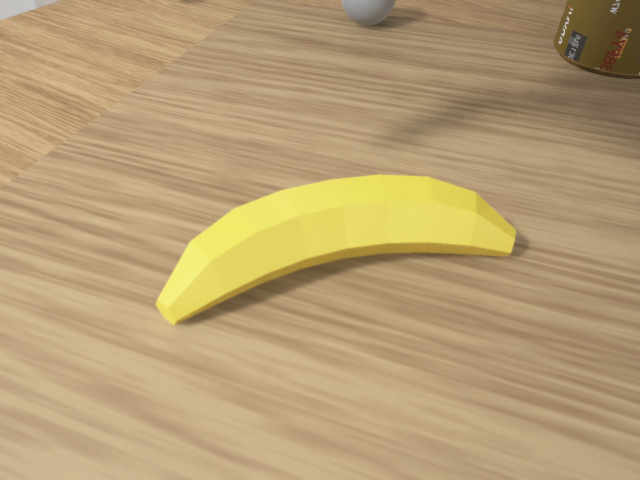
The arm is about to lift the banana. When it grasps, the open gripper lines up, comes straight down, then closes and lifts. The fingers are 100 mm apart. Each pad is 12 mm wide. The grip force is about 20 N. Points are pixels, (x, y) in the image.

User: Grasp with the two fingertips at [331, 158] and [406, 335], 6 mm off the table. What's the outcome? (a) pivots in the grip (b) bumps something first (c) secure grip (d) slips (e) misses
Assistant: c
